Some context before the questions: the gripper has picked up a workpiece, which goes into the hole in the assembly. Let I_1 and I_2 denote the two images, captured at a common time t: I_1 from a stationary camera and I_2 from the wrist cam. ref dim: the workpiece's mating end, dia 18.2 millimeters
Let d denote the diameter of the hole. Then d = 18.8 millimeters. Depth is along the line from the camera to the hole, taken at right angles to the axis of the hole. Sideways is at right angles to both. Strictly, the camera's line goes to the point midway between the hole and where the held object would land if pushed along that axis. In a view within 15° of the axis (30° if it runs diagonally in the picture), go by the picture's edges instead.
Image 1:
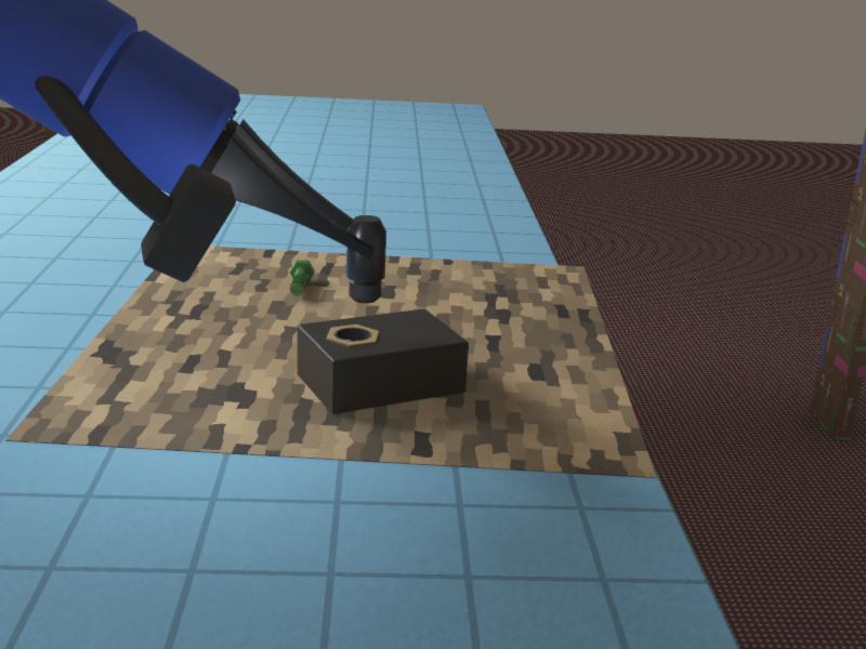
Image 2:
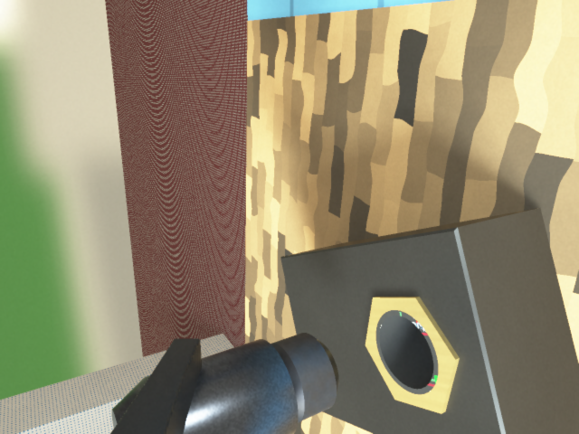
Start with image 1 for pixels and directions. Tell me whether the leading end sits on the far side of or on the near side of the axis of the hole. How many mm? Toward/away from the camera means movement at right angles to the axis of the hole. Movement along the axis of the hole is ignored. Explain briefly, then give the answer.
Image 1: leading end at [365, 299], hole at [352, 334]
Image 2: leading end at [322, 366], hole at [404, 351]
Let g be the gap along the axis, d the offset away from image 1's camera, and s the offset to the right in image 1
s ≈ 6.4 mm
In image 1 it looks 19.7 mm out along the axis: 0.93 g + 0.37 d = 19.7
In image 2 it looks -4.0 mm across the axis (down is positive): 0.72 d - 0.69 s = -4.0
Solving: g = 21.0 mm, d = 0.6 mm
So: Far side, 0.6 mm
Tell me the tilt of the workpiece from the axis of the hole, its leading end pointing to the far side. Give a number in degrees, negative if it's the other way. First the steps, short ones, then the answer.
If it were straight, the workpiece would be seen about 70° from end-on
It's seen about 71° from end-on
Its rear end leans 71 - 70 = 1° to the far side, so its leading end points to the near side
So: -1
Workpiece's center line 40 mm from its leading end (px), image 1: [366, 231]
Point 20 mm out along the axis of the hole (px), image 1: [353, 301]
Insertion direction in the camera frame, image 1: [-0.05, 0.93, 0.36]
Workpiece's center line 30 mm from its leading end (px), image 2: [205, 413]
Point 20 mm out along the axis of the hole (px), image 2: [342, 377]
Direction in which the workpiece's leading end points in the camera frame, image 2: [0.86, -0.16, 0.49]
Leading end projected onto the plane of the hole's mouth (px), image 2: [387, 341]
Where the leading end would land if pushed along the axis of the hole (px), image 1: [364, 334]
